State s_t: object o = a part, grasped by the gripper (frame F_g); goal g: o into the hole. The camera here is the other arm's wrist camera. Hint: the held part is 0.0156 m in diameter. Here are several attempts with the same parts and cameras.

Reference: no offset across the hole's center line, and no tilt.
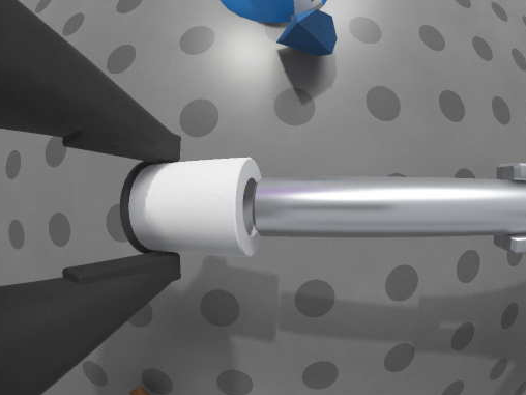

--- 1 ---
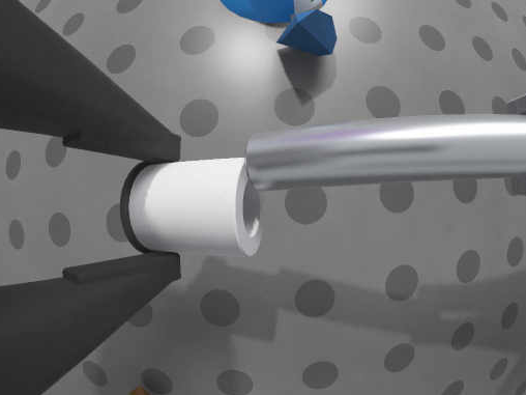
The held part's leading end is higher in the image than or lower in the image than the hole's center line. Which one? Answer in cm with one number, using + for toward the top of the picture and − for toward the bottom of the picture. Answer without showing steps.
1.19
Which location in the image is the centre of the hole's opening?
(252, 207)
